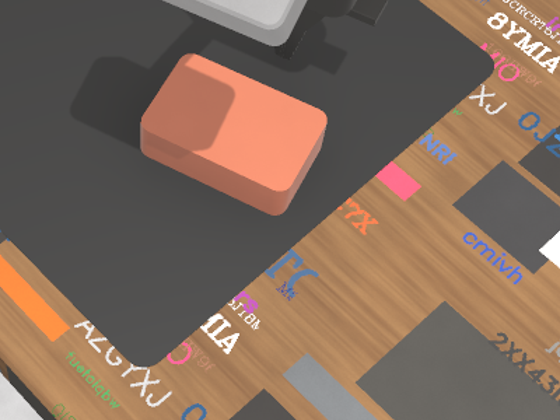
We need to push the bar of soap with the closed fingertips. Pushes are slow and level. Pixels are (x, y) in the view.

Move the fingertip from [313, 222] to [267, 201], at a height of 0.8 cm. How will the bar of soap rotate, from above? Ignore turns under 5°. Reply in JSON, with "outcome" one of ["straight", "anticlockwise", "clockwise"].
{"outcome": "clockwise"}
